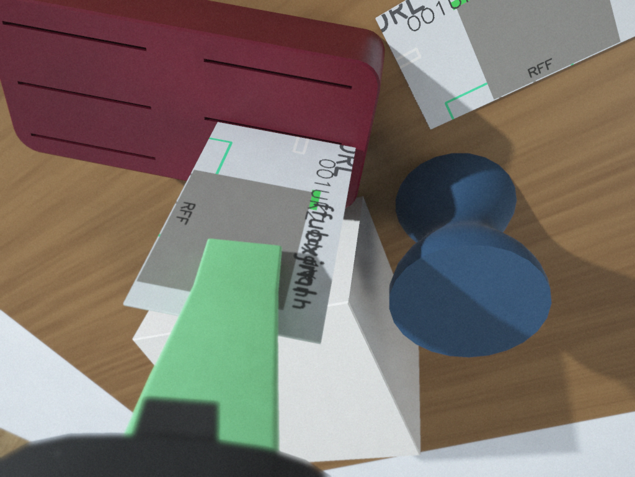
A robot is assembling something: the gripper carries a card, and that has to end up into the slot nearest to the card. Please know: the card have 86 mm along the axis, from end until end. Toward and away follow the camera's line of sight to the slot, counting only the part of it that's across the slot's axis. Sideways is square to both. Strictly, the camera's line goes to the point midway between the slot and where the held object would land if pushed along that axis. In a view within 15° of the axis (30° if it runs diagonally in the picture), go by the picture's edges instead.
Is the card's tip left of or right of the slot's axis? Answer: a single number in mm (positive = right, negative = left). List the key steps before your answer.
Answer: Tip at [286, 135], slot at [272, 131]
Gap along the axis ≈ 1.5 mm
Pushed straight in, it lands at [287, 133]
Its miss has a component of 14.2 px right
Scale that way ≈ 2.62 px/mm
Offset = 14.2 / 2.62 = 5.4 mm
=> +5.4
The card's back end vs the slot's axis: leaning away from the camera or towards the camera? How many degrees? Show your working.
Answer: Tip at [286, 135]
50 mm back along its center line: [254, 228]
If it were straight, that would be at [254, 207]
The difference has a component of 19.7 px away from the camera
At about 2.53 px/mm, that's 19.7 / 2.53 = 7.8 mm
Its back end leans asin(7.8 / 50) = 9° that way, so its tip points towards the camera
=> 9° away
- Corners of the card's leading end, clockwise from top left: [221, 122], [352, 146], [351, 148], [221, 124]
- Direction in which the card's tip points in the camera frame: [0.16, -0.73, 0.67]
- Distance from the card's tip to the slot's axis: 5.8 mm
